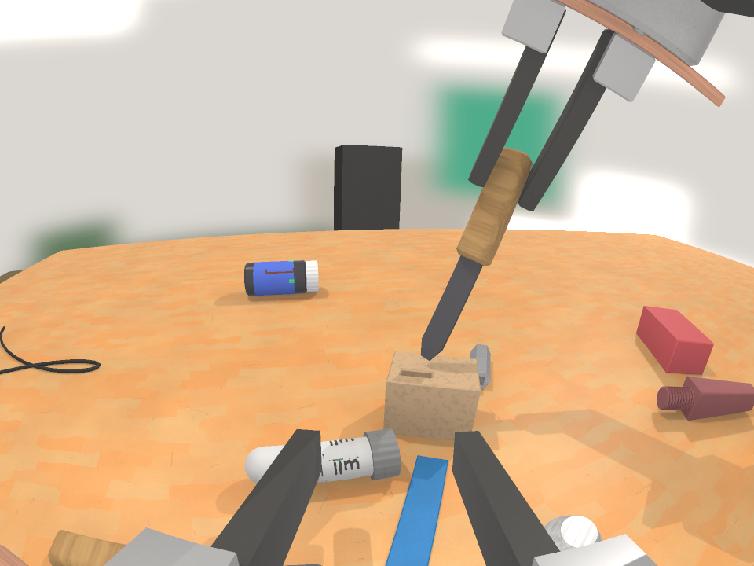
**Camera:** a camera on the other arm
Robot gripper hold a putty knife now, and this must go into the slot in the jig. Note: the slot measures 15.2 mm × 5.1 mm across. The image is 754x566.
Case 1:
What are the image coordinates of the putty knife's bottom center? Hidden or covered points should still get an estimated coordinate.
(425, 358)
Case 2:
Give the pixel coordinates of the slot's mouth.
(416, 373)
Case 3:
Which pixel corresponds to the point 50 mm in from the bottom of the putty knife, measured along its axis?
(468, 268)
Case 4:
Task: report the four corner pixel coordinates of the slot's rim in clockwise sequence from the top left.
(402, 368), (431, 372), (431, 377), (400, 374)
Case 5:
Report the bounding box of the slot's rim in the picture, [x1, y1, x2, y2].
[400, 368, 431, 377]
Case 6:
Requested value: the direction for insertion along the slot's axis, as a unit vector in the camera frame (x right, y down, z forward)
[-0.03, 0.95, 0.32]
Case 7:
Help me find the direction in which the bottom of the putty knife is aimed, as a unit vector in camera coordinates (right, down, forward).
[-0.40, 0.91, 0.13]
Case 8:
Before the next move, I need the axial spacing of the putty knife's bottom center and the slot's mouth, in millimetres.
4.9 mm
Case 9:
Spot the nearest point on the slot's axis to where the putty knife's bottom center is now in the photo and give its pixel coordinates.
(417, 364)
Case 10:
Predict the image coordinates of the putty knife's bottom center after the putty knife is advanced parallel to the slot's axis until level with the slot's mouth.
(424, 366)
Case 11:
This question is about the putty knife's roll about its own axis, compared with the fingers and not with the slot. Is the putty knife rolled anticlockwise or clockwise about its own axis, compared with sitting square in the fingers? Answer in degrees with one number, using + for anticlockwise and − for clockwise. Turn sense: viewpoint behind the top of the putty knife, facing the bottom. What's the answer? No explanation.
-31
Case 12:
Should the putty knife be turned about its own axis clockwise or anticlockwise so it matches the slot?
anticlockwise
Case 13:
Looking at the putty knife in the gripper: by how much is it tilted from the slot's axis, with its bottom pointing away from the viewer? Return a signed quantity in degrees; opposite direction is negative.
-14
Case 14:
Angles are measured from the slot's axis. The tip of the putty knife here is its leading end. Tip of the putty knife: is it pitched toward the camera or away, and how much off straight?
Toward, 14°
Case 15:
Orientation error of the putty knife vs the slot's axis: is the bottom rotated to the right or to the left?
left
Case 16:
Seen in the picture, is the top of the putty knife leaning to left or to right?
right
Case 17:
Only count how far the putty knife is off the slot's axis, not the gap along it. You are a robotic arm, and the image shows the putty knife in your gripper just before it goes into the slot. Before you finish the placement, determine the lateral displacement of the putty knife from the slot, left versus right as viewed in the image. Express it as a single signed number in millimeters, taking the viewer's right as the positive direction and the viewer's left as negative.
+3.6 mm
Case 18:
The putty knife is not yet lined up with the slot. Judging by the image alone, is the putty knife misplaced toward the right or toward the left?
Toward the right
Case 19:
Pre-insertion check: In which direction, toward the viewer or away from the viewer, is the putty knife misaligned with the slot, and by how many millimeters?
Away from the viewer, 7.5 mm
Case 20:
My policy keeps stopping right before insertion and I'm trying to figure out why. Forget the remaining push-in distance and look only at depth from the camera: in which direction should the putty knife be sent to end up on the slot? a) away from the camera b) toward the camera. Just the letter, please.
b
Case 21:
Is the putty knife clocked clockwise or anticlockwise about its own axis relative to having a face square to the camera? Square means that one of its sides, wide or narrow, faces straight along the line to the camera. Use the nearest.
clockwise
